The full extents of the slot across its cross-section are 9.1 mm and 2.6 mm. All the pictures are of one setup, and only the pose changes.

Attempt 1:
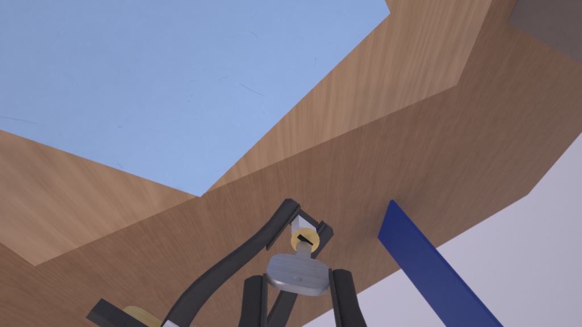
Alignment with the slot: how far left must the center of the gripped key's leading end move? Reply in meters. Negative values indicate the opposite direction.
-0.001
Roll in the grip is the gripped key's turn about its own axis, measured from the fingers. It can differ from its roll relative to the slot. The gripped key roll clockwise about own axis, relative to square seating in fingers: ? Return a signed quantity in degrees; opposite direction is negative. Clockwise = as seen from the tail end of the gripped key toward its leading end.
13.9
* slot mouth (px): (305, 240)
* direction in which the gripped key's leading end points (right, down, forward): [0.11, -0.18, 0.98]

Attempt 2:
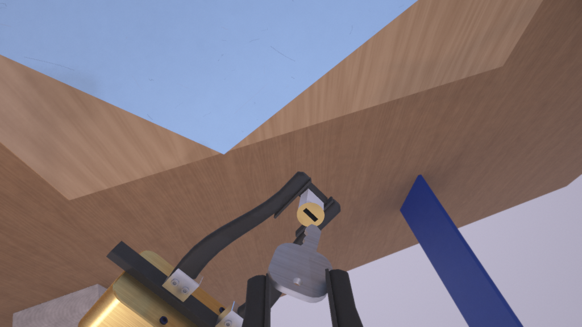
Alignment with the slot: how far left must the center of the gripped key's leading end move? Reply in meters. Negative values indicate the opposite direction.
0.002
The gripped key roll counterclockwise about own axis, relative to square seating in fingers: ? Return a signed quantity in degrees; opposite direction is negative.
-21.0
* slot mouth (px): (310, 215)
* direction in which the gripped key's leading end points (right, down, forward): [0.23, -0.43, 0.87]

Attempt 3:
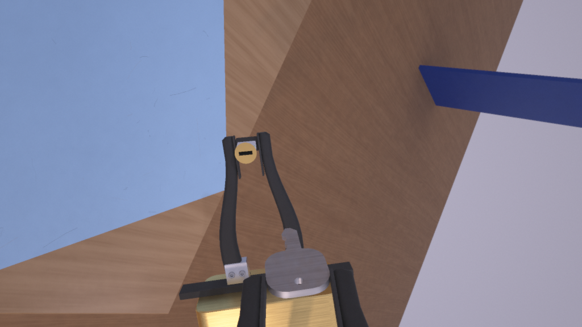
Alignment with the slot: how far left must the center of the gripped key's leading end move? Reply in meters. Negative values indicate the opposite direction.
0.025
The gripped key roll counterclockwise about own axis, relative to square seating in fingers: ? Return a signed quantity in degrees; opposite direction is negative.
-0.5
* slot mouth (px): (245, 153)
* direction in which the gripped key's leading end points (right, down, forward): [-0.12, -0.37, 0.92]

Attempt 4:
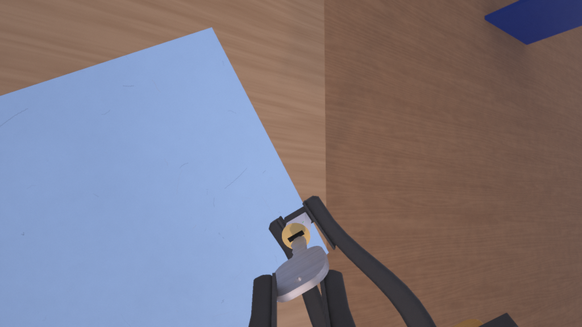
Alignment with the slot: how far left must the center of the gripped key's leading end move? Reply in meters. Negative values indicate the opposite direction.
0.001
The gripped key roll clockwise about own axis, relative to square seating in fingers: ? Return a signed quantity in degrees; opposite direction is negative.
-28.0
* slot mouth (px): (295, 236)
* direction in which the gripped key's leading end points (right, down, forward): [0.00, -0.23, 0.97]

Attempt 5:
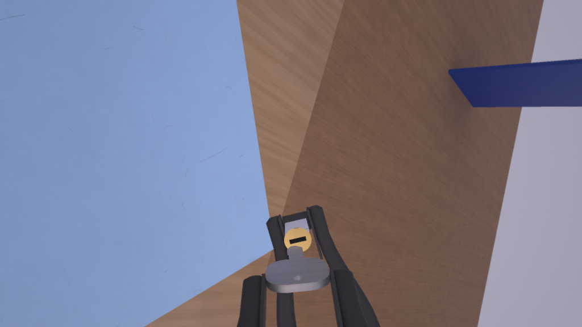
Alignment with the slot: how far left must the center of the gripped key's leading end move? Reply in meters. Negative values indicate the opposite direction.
-0.002
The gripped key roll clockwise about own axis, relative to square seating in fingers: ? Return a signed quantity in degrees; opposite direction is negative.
-0.2
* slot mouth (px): (297, 240)
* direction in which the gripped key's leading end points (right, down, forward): [-0.04, -0.11, 0.99]

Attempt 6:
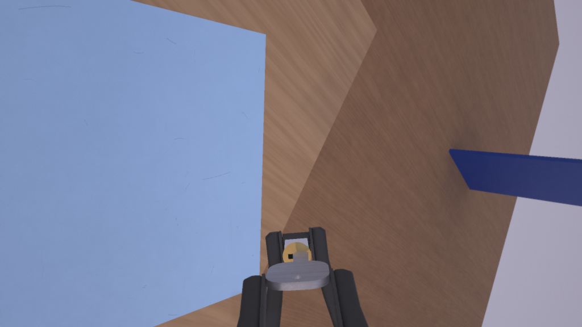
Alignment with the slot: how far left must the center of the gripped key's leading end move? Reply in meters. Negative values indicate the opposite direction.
0.002
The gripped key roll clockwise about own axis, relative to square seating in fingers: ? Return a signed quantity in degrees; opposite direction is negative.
0.1
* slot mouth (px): (297, 255)
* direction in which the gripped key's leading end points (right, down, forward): [0.06, -0.03, 1.00]

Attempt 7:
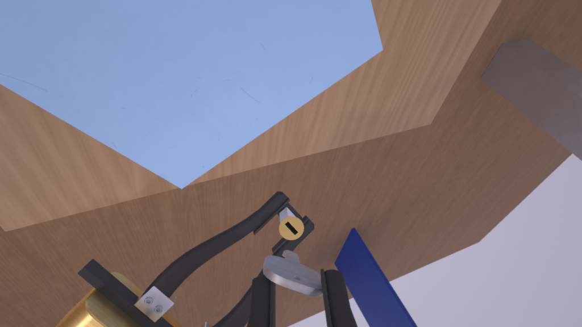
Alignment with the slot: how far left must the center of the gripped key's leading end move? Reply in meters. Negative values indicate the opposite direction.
-0.003
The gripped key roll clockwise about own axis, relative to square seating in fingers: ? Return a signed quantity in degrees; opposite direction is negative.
25.1
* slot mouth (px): (291, 228)
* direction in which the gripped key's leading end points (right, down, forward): [-0.06, -0.05, 1.00]

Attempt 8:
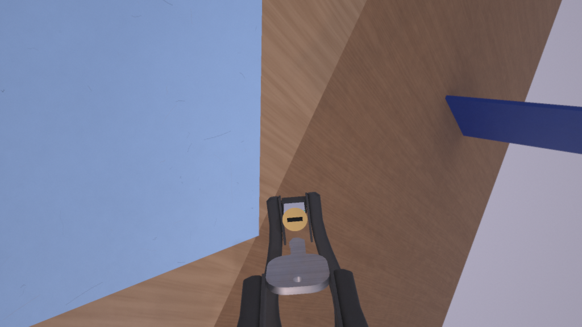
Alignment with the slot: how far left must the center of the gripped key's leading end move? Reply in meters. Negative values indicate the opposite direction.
0.000
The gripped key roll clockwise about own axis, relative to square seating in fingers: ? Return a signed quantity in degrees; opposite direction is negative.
0.0
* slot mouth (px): (294, 219)
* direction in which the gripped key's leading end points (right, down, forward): [0.00, -0.23, 0.97]
